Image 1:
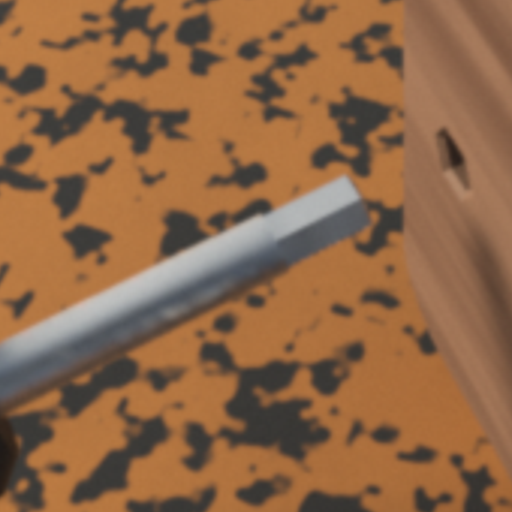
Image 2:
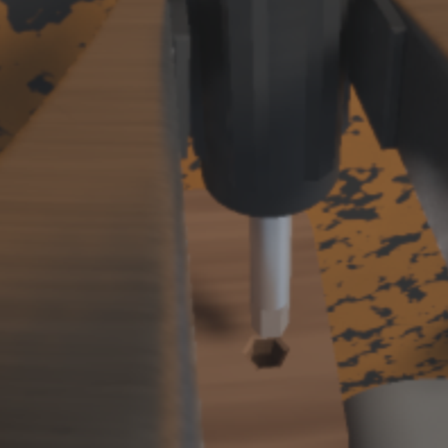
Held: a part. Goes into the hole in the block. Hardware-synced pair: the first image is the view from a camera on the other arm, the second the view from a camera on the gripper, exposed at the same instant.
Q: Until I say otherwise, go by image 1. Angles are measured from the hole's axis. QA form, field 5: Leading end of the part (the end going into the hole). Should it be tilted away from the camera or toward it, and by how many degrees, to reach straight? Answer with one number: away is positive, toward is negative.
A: 4°

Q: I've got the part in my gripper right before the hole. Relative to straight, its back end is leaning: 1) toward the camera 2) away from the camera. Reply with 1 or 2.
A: 2

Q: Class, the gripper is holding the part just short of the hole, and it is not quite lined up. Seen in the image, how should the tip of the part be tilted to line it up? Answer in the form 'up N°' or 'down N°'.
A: down 6°

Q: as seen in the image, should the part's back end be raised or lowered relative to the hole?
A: it should be raised.
